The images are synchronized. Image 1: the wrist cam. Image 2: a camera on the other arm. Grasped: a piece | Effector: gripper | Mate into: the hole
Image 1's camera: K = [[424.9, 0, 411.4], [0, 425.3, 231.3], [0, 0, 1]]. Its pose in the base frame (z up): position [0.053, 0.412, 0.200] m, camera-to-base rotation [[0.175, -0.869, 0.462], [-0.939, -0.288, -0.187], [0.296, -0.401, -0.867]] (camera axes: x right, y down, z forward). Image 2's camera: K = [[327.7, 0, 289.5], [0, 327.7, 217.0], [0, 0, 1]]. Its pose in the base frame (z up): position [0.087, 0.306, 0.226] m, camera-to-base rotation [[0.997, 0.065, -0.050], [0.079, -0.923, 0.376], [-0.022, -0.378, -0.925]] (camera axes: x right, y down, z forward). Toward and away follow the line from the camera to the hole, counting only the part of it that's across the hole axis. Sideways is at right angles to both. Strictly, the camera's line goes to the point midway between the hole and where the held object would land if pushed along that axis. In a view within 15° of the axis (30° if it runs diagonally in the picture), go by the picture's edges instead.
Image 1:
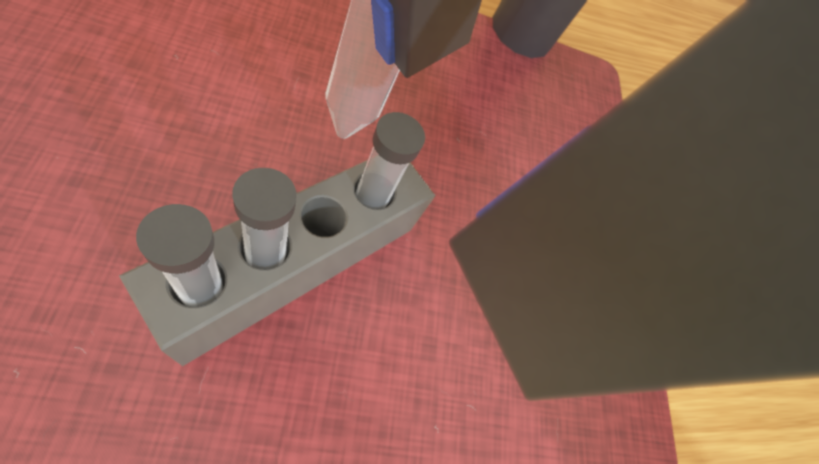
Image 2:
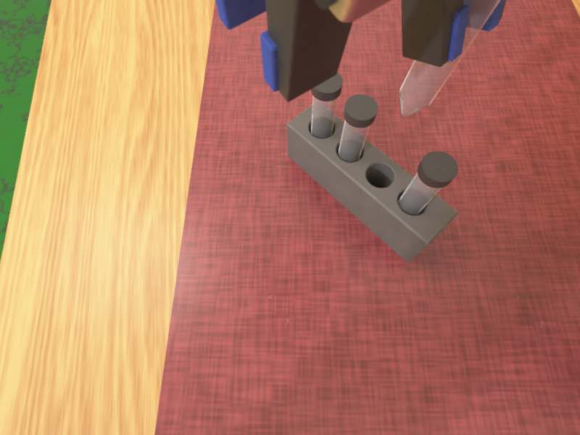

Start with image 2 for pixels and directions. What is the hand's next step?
Tilt the piece's back end 4° left, pivoting on its lower end. Shift the piece 1.7 mm right. Then push it straight in.
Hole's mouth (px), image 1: [324, 216]
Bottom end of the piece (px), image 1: [342, 133]
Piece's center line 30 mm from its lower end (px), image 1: [371, 52]
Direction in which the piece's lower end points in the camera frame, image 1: [-0.36, 0.43, 0.83]
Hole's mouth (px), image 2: [380, 174]
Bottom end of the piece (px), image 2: [405, 113]
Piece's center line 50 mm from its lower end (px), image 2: [459, 20]
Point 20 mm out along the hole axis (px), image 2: [388, 157]
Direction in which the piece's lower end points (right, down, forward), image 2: [-0.03, 0.32, 0.95]
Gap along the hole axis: 57.5 mm
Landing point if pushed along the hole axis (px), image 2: [378, 173]
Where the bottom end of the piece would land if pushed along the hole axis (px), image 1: [320, 218]

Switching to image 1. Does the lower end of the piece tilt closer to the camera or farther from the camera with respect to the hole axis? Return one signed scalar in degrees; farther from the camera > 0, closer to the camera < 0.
-3

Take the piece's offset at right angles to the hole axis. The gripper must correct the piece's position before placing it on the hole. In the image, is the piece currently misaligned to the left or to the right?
To the left

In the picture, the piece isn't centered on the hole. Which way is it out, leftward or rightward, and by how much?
Leftward, 1.1 mm
